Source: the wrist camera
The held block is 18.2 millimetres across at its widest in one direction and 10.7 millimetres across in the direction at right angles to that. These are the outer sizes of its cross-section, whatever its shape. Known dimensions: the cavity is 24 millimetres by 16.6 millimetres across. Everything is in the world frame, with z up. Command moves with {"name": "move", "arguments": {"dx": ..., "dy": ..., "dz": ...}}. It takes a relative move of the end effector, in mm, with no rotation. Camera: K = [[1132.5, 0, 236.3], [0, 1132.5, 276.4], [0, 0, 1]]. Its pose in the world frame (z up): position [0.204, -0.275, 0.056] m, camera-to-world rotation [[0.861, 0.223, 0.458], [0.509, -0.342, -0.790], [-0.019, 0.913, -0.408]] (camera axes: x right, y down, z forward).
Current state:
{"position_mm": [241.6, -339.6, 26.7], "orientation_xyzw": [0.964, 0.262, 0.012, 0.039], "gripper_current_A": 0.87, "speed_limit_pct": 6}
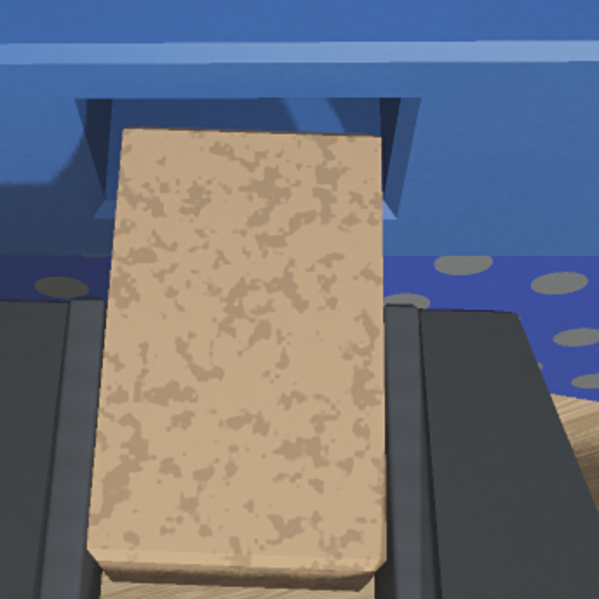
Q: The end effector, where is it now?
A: [241.6, -339.6, 26.7]

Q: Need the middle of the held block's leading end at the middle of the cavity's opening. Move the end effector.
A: {"name": "move", "arguments": {"dx": 1.3, "dy": -4.0, "dz": -2.1}}

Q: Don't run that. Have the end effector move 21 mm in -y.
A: {"name": "move", "arguments": {"dx": 0.0, "dy": -21.0, "dz": 0.0}}
